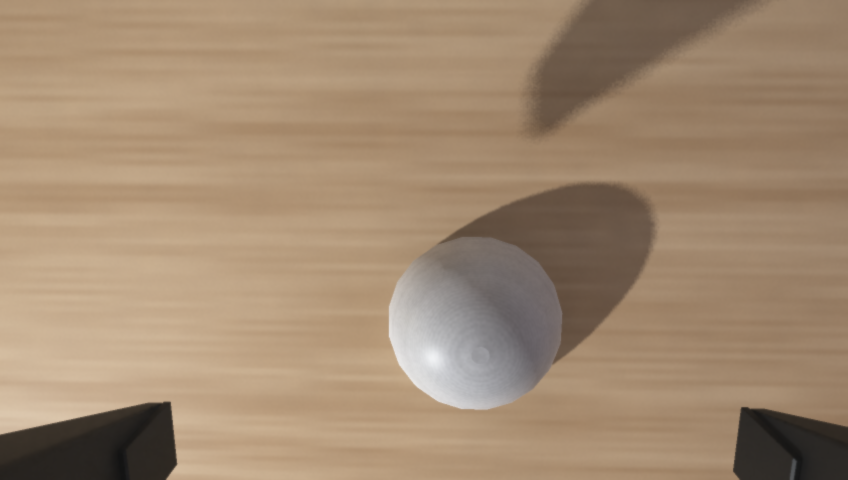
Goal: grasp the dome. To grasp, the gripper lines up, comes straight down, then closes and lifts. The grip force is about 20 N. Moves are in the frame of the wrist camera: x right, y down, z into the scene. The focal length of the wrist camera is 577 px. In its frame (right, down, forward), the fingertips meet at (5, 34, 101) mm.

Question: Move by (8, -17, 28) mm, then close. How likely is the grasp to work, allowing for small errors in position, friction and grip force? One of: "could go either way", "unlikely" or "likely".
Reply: could go either way
